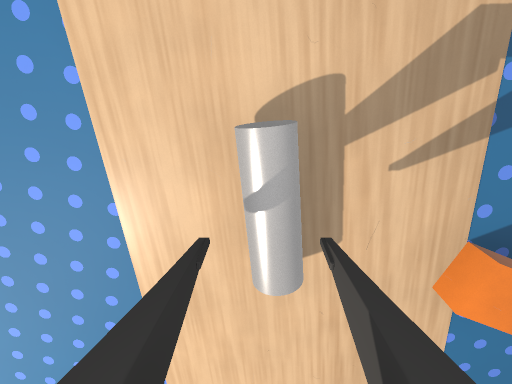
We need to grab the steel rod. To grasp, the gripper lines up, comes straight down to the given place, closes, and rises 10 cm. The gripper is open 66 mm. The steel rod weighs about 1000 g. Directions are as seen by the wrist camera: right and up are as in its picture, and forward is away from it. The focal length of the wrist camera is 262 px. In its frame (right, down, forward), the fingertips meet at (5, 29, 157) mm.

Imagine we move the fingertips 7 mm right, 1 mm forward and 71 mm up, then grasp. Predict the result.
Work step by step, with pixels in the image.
Open fingertips: (221, 122) and (330, 121)
Their height above the table: 21 mm
Way in: clear.
The fingers overlap it by 18 mm from their tips.
They meet a corner or a slope.
That's too steep for friction to hold.
Answer: It slips out as the fingers close.
